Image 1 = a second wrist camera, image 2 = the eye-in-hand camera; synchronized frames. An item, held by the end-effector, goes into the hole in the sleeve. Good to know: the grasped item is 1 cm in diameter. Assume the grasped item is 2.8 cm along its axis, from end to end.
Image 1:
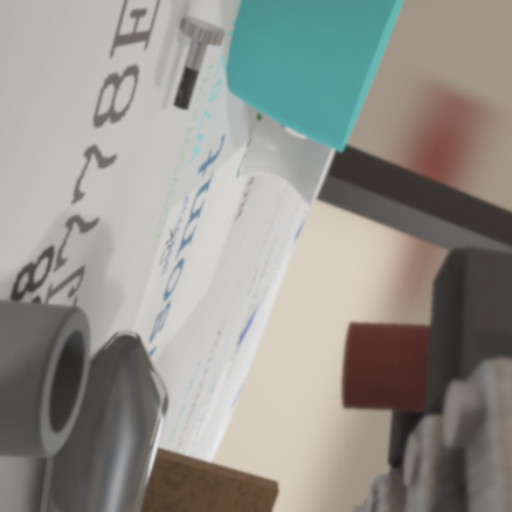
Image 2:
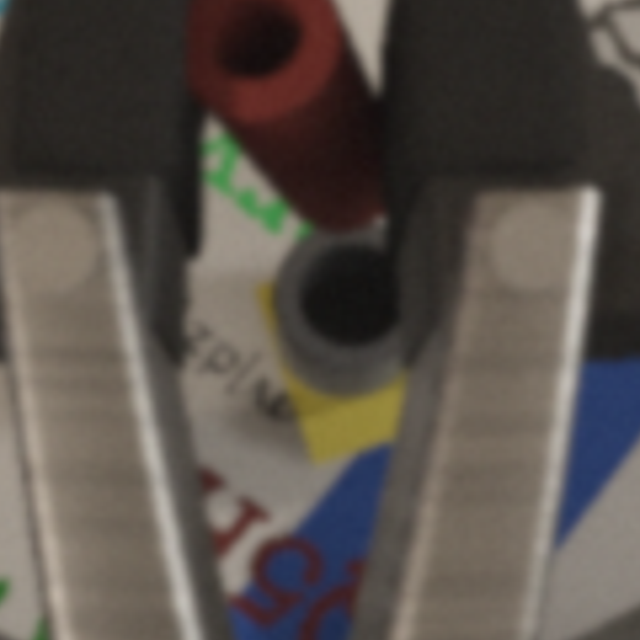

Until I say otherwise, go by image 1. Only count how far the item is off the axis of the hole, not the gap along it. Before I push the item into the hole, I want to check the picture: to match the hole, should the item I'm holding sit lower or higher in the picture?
lower

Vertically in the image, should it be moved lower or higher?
Lower

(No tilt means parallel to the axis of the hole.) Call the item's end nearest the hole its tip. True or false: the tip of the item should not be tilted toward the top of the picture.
False

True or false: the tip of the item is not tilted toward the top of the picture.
True

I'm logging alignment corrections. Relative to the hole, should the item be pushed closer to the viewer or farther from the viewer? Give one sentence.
It should be pushed farther from the viewer.

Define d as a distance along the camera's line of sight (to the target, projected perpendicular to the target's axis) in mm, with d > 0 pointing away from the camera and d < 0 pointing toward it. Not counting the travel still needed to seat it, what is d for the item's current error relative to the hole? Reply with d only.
-0.9

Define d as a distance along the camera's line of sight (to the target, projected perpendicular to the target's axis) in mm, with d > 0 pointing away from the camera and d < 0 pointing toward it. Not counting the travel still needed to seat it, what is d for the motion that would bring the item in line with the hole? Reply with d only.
0.9

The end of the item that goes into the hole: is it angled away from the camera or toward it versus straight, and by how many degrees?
Away from the camera, 12°

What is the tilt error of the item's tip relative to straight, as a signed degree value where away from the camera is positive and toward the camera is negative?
+12°
